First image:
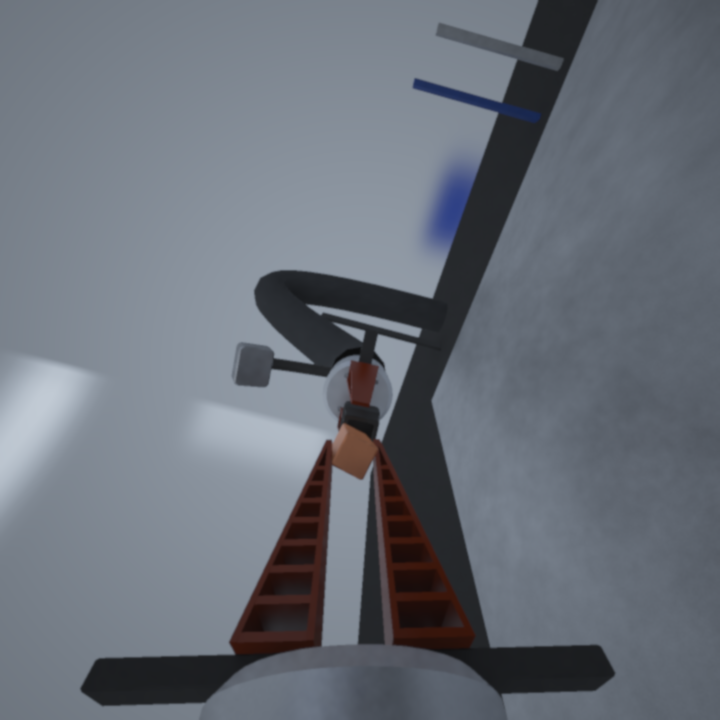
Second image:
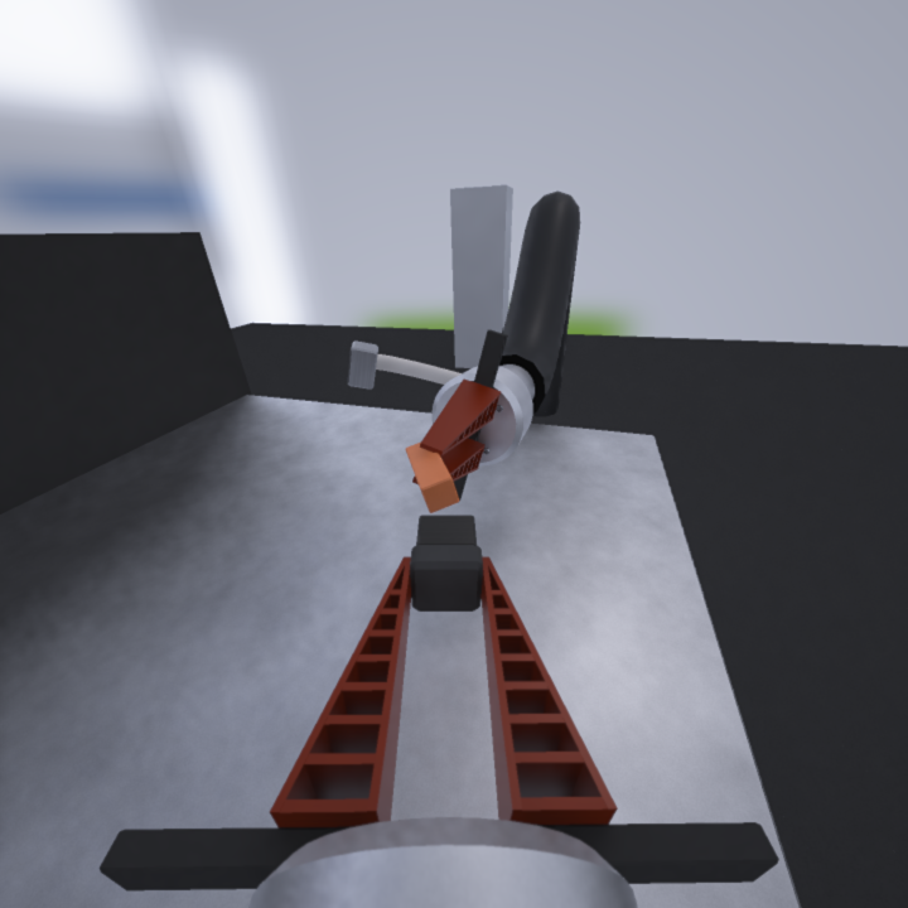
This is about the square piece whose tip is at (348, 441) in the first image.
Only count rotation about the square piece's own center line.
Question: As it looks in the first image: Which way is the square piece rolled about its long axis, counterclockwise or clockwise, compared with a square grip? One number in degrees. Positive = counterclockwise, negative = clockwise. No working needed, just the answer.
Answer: -28.0
